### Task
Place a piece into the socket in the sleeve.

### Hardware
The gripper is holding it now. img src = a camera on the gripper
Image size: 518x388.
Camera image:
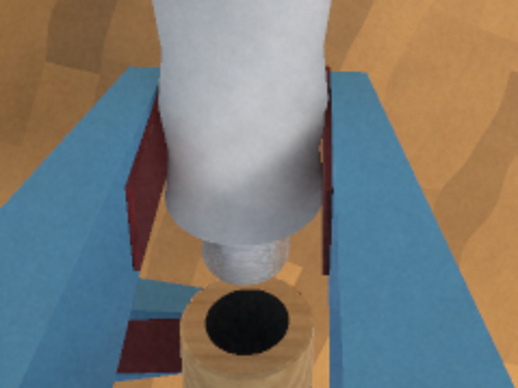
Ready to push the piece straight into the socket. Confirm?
Yes. It's lined up and straight, so slide it straight in.
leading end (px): (246, 254)
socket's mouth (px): (247, 320)
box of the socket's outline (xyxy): [204, 289, 289, 355]
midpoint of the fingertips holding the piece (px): (249, 101)
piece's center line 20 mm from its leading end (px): (244, 121)
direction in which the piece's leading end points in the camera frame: [-0.03, 0.90, 0.43]
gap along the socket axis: 11.4 mm
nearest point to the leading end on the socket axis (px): (246, 254)
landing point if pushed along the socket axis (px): (247, 320)
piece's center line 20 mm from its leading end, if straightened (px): (243, 121)
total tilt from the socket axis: 0.2°
